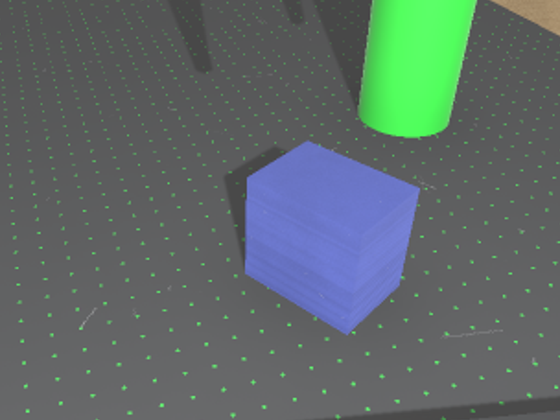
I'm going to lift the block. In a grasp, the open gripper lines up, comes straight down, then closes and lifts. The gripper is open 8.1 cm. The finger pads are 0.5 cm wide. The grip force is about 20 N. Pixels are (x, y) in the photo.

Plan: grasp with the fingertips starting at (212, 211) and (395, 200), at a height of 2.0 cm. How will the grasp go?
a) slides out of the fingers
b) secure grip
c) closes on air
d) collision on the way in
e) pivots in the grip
a
